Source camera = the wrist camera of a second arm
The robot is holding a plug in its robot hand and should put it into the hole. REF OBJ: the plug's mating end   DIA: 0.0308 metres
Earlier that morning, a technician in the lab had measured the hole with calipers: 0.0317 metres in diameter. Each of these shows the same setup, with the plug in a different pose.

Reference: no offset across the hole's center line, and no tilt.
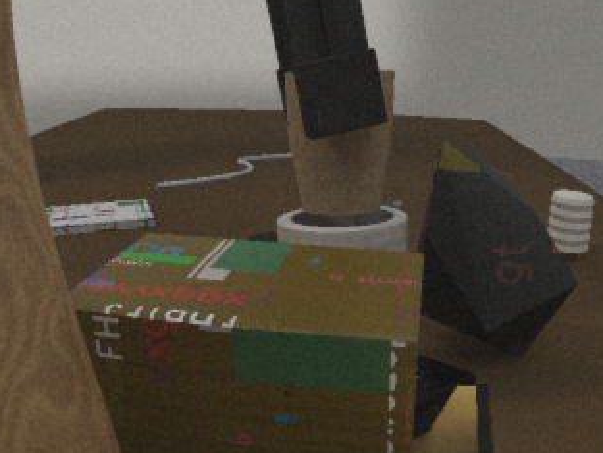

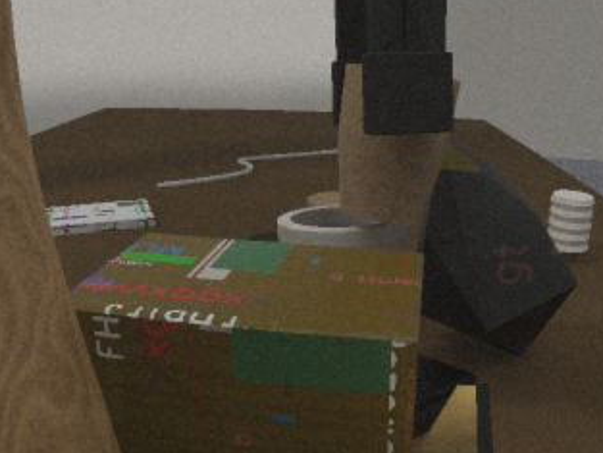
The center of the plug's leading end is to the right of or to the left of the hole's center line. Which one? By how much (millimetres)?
11 mm right
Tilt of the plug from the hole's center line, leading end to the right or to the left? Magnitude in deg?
9 deg left

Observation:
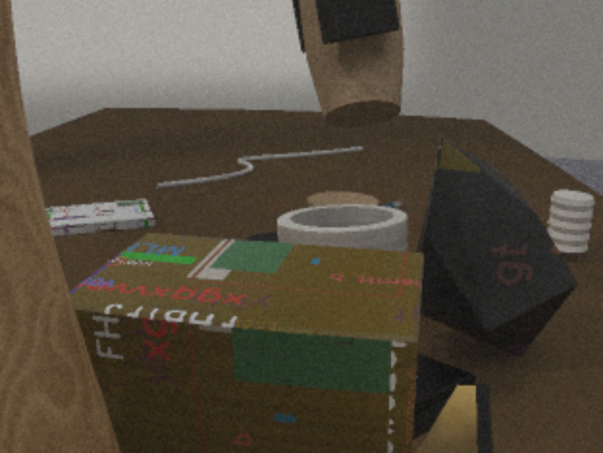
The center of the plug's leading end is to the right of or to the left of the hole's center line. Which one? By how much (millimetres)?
7 mm right
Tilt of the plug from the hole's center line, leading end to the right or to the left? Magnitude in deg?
6 deg right

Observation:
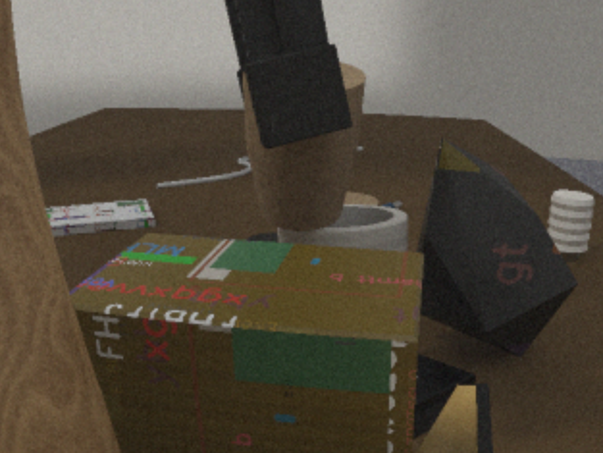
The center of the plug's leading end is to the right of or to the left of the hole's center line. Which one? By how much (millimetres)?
12 mm left
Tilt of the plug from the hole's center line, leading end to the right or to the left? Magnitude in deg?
3 deg left
